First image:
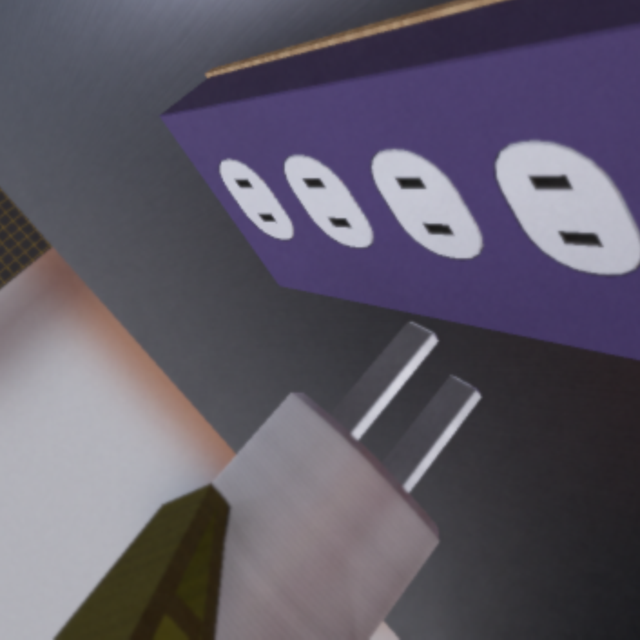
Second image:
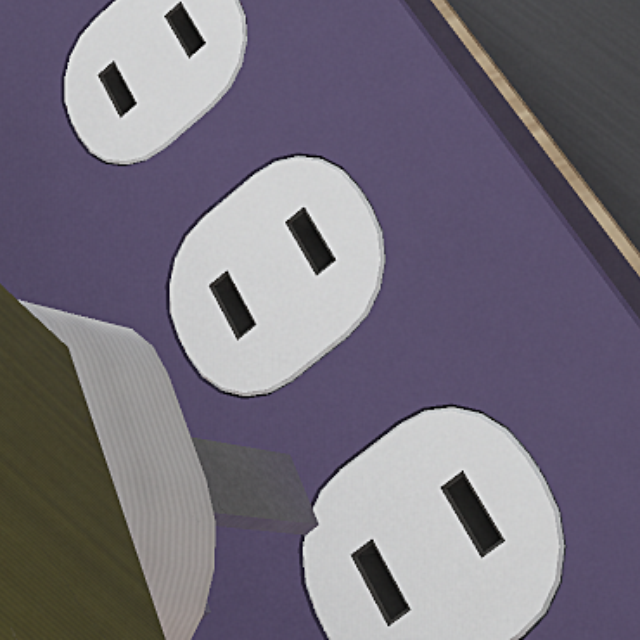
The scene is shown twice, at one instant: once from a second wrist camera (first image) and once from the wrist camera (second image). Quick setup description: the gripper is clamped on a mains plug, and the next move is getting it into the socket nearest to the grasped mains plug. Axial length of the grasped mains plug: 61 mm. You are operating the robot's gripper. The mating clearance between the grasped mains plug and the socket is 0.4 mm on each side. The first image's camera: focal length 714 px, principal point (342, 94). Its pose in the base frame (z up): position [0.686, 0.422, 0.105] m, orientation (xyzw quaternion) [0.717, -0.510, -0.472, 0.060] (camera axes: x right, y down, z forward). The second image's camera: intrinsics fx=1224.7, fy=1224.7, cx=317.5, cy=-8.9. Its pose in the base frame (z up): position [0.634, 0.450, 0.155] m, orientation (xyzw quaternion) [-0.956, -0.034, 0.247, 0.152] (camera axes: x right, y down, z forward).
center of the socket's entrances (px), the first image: (565, 211)
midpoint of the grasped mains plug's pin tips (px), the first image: (446, 357)
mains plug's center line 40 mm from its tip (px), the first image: (256, 594)
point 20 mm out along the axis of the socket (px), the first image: (509, 293)
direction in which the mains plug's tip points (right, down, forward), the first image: [0.67, -0.64, 0.37]
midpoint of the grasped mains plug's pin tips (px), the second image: (247, 538)
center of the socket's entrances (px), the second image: (425, 548)
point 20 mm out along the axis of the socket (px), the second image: (340, 563)
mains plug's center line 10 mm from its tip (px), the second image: (164, 530)
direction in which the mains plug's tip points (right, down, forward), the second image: [0.60, 0.38, 0.71]
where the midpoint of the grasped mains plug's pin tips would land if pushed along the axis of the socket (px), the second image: (410, 517)
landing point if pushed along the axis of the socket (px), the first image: (548, 209)
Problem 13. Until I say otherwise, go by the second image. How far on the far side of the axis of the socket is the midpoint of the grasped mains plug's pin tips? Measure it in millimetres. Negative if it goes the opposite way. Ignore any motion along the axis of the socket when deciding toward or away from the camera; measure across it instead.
1
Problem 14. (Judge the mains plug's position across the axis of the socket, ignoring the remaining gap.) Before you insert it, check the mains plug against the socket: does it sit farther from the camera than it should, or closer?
Farther
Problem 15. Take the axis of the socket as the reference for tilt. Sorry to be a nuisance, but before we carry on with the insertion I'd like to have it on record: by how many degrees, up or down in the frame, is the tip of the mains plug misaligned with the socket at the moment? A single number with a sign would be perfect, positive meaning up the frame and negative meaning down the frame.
-8°
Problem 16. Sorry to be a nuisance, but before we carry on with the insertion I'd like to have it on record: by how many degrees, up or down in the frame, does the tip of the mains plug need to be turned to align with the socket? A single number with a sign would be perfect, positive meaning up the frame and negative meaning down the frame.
+8°
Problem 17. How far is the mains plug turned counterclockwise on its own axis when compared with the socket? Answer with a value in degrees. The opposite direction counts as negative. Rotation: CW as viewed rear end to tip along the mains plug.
0
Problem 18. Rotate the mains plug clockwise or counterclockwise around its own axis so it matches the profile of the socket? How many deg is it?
0°
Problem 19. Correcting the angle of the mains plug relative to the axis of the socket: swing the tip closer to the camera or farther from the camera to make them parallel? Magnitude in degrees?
farther, 8°
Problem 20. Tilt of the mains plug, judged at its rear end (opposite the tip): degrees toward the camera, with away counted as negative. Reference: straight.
-8°
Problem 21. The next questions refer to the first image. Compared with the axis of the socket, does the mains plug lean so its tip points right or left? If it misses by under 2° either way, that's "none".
right
